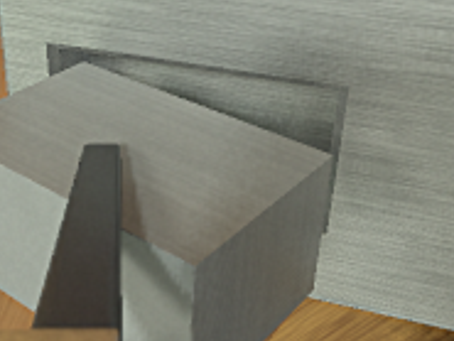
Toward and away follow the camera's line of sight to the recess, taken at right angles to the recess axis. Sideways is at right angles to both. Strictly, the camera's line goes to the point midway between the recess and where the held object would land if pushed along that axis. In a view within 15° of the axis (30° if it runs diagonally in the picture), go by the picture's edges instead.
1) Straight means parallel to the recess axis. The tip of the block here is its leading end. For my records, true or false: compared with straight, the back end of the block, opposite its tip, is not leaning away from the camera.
False
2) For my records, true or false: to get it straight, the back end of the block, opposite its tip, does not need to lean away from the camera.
True
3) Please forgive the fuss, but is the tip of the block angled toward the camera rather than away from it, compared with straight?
Yes
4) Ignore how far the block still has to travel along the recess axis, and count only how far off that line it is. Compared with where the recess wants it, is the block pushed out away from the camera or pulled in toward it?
Pulled in
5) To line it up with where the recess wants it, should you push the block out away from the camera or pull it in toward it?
Push out
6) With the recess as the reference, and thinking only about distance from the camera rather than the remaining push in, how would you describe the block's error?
Closer to the camera than the target
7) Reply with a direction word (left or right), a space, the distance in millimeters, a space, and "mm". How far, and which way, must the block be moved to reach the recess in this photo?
left 5 mm
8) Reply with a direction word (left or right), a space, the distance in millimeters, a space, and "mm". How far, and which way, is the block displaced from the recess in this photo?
right 5 mm
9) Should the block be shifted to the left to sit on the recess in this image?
Yes
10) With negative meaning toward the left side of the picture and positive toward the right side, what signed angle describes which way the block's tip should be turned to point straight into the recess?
-18°
